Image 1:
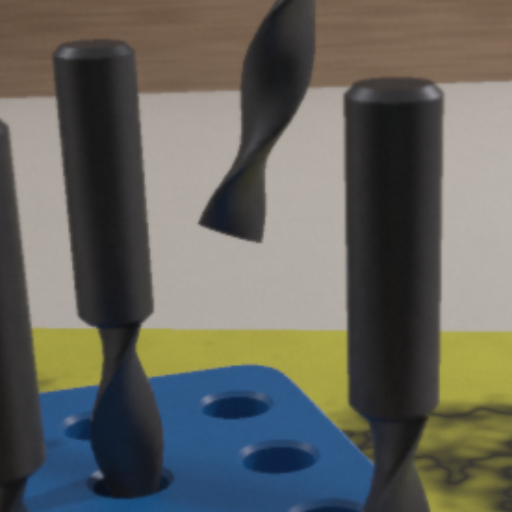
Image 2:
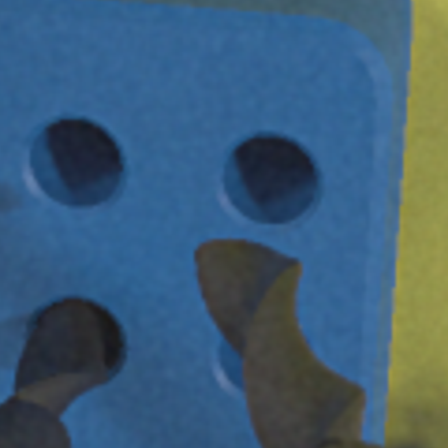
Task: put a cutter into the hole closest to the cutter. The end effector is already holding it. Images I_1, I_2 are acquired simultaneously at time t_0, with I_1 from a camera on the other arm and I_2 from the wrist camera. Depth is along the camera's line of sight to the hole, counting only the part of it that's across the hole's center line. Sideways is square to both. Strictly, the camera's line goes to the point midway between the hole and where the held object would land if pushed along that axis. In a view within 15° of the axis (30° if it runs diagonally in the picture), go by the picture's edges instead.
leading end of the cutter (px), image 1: (230, 233)
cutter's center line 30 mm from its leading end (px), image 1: (278, 66)
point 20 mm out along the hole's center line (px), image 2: (246, 242)
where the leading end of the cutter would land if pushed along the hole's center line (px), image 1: (238, 398)
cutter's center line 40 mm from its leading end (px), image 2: (319, 432)
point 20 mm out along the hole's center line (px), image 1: (230, 301)
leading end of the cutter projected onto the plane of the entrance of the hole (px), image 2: (279, 165)

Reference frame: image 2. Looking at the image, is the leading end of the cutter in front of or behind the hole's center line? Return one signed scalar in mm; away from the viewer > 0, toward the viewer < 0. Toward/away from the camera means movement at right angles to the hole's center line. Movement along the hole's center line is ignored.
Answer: -3

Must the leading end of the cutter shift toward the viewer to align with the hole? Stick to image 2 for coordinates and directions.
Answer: no

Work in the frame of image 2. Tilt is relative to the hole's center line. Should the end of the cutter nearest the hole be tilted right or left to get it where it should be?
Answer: right
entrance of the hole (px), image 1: (235, 404)
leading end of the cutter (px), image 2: (243, 261)
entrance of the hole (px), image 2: (268, 183)

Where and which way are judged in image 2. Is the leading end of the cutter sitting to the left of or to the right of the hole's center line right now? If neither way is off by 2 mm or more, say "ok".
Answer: ok
